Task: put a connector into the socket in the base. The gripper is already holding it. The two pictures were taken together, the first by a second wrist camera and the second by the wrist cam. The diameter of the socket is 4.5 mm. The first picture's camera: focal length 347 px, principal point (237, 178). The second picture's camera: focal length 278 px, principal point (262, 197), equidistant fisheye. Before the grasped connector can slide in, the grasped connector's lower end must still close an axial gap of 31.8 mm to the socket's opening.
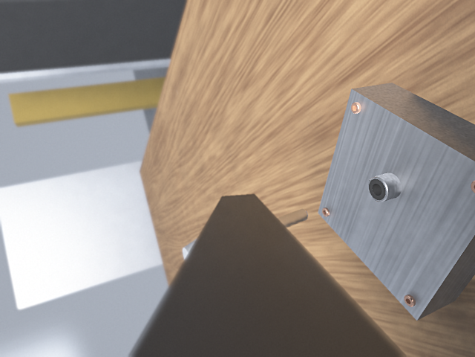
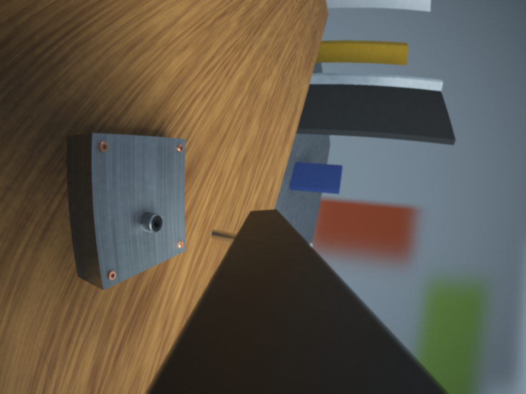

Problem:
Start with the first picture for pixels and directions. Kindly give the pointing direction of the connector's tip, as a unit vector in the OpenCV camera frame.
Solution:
[0.87, -0.26, 0.43]
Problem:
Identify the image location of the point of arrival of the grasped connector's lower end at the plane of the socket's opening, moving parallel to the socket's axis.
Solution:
(378, 191)
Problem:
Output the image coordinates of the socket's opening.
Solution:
(377, 189)
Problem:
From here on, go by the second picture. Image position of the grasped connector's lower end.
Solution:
(212, 233)
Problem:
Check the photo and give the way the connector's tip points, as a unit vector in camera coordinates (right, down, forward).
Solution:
[-0.90, -0.10, 0.42]
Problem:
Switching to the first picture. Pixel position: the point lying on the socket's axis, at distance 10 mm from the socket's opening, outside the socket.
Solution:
(355, 196)
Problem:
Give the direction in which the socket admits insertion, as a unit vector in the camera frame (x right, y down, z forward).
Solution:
[0.90, -0.21, 0.37]
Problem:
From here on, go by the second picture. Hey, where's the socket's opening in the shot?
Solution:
(156, 223)
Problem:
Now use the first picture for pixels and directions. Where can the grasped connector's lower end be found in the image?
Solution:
(305, 214)
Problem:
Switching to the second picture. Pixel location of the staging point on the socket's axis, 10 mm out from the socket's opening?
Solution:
(173, 226)
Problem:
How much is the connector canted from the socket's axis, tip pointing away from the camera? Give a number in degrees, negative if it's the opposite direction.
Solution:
4
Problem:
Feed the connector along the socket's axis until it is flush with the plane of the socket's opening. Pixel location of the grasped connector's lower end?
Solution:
(155, 223)
